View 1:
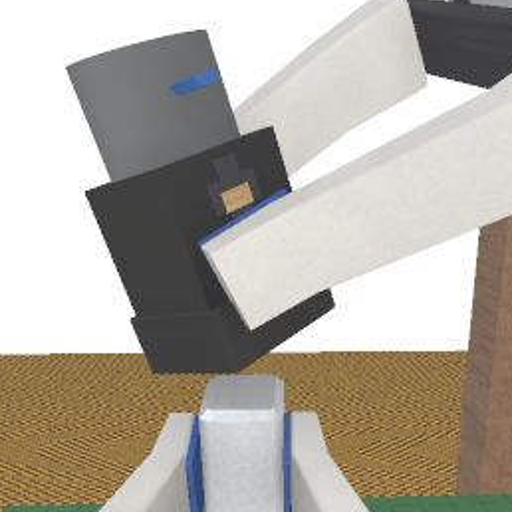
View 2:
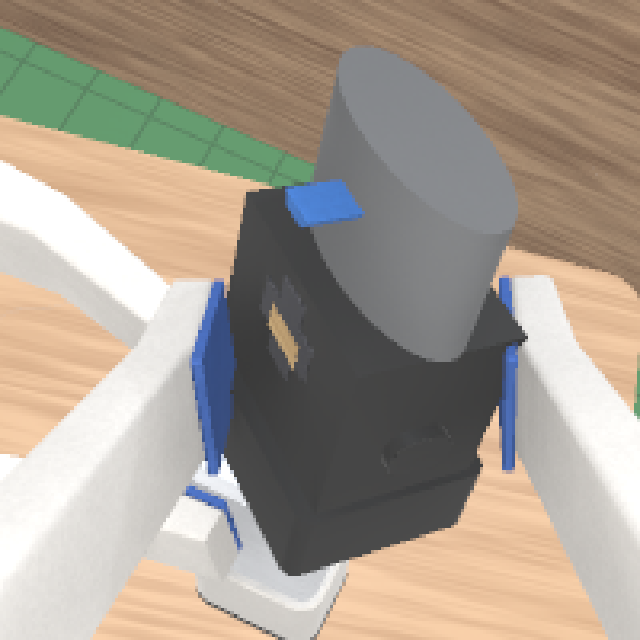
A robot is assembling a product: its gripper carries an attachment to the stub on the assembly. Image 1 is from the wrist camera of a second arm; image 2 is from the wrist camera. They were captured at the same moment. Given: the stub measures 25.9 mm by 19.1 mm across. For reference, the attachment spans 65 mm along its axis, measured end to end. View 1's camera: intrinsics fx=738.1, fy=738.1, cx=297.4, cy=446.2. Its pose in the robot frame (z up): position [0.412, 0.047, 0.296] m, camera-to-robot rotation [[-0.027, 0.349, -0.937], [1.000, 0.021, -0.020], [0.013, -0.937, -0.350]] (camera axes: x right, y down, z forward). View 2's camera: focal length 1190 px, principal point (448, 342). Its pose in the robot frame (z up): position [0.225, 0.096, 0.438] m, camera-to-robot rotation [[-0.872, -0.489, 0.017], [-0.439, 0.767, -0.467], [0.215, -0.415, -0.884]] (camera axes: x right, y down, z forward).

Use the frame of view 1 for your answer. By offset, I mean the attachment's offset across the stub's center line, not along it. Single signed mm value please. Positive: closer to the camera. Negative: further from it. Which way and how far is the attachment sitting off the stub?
-9.2
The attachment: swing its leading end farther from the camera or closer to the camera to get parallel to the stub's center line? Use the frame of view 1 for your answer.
farther
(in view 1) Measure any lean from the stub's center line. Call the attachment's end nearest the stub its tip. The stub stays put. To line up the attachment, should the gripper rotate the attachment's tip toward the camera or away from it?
Rotate the tip 2° away from the camera.
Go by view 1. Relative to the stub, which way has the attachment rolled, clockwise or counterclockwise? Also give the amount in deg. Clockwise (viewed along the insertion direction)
40° clockwise
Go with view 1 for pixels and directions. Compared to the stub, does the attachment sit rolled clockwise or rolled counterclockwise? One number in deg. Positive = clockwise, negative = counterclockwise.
40
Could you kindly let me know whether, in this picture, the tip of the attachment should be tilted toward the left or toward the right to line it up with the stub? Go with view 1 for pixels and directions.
The tip should be tilted toward the left.
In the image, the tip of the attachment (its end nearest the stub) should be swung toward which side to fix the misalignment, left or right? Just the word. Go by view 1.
left
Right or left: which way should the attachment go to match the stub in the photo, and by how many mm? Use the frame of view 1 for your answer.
Left, 0.9 mm
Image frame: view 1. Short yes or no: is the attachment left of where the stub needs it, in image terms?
No
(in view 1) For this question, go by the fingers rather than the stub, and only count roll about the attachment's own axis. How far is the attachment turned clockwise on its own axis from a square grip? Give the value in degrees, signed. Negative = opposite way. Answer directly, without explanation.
-29
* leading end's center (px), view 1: (244, 339)
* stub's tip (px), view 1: (243, 391)
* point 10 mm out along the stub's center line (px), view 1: (241, 350)
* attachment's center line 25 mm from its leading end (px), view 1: (208, 238)
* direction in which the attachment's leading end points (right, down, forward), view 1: [0.30, 0.86, 0.41]
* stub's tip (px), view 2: (274, 454)
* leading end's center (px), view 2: (325, 456)
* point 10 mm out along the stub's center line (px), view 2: (274, 429)
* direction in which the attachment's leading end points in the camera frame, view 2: [-0.26, 0.68, 0.69]
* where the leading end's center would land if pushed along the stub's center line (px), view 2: (323, 478)
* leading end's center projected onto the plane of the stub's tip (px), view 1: (246, 377)
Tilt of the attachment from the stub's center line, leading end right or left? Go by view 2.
left
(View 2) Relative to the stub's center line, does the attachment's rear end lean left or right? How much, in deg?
8° right
